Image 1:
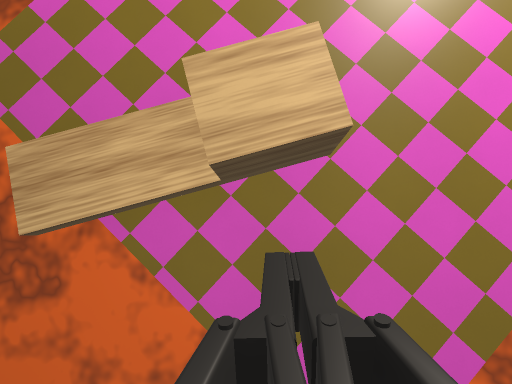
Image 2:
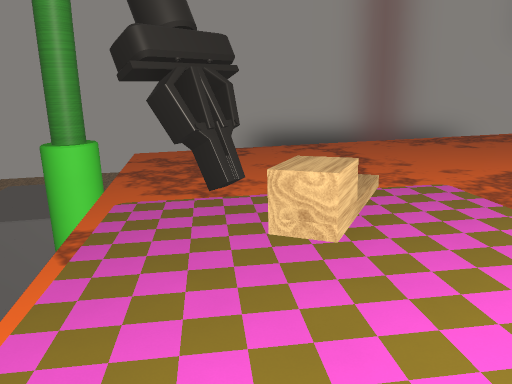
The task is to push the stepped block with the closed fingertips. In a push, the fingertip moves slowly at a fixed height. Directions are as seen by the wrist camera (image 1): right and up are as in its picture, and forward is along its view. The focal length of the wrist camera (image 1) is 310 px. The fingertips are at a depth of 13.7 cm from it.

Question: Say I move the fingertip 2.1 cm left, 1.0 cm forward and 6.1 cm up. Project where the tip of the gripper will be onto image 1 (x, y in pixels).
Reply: [242, 140]

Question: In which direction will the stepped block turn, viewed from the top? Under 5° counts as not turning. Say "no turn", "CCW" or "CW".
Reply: CCW

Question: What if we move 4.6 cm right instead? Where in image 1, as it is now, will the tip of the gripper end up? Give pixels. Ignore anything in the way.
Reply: [393, 276]
